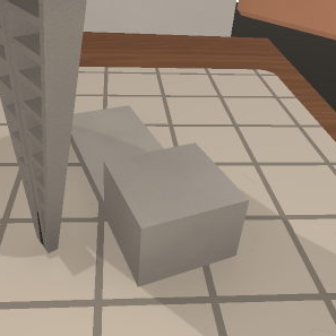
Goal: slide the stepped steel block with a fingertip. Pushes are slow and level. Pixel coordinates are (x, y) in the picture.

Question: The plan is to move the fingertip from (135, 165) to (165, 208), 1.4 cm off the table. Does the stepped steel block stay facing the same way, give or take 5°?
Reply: Yes
